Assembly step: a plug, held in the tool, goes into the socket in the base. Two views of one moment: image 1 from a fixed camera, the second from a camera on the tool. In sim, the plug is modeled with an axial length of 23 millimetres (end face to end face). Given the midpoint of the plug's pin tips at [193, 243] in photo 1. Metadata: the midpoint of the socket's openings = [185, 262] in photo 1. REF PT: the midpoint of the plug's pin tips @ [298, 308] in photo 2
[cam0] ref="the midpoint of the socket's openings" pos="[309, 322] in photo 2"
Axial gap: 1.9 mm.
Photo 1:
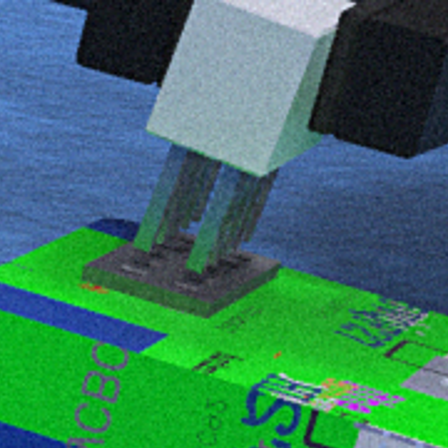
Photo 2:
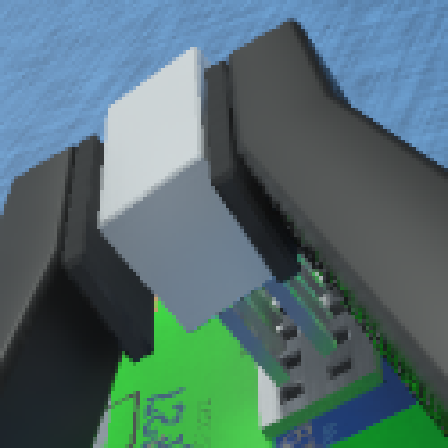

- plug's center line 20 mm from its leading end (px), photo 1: [274, 36]
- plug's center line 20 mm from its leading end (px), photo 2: [171, 156]
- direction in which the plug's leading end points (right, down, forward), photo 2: [0.60, 0.73, 0.32]
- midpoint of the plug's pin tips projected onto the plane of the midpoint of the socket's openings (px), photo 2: [308, 323]
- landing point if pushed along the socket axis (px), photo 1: [187, 263]
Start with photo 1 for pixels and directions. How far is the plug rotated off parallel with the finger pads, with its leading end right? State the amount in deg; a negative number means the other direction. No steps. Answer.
-5
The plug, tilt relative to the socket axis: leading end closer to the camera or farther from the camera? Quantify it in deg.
0 degrees
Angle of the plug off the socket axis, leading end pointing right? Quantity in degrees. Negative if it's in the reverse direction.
-5
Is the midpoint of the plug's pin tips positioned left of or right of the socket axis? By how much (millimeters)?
right, 0.2 mm
